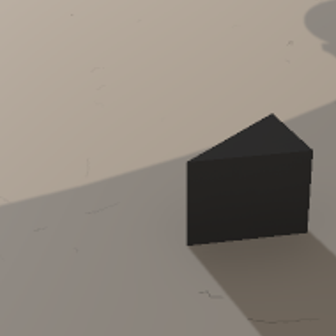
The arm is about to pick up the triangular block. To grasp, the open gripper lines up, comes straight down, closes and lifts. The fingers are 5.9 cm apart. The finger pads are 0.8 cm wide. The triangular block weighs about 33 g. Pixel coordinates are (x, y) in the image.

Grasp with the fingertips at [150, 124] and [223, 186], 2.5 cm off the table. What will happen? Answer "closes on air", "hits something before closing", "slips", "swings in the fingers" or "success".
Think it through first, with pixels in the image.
Way in: a finger hits the triangular block at [232, 148].
Answer: hits something before closing
